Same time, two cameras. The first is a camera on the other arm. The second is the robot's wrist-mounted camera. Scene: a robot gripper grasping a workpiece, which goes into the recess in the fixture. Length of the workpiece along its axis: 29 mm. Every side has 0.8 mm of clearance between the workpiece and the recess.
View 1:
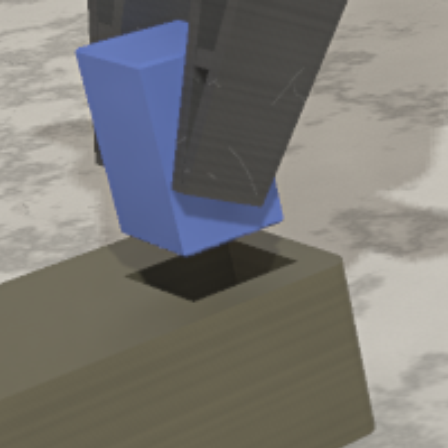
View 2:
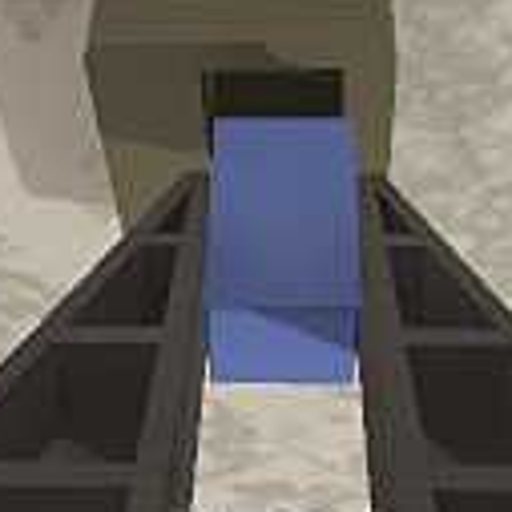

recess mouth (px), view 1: (210, 268)
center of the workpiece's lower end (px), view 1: (203, 228)
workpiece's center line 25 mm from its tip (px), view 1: (165, 66)
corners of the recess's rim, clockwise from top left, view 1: (123, 276), (226, 237), (298, 261), (193, 302)
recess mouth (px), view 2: (274, 118)
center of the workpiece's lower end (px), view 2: (283, 159)
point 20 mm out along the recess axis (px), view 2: (272, 237)
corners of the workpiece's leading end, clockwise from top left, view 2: (219, 118), (349, 119), (343, 197), (224, 196)
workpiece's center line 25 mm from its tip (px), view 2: (282, 322)
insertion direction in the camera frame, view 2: [0.01, -0.76, 0.65]
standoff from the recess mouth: 7 mm
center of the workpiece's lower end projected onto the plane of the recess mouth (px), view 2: (284, 120)
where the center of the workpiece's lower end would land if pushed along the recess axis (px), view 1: (213, 271)

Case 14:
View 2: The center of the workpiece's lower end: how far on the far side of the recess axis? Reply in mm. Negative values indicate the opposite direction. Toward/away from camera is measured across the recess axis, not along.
0

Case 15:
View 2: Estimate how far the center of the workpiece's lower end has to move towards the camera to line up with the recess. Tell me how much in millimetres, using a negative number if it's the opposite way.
0

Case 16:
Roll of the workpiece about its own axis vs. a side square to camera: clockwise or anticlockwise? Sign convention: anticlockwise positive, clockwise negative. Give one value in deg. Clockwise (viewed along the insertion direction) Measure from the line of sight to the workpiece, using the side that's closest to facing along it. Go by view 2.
0

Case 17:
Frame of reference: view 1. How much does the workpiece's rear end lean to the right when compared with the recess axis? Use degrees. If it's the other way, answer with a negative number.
0
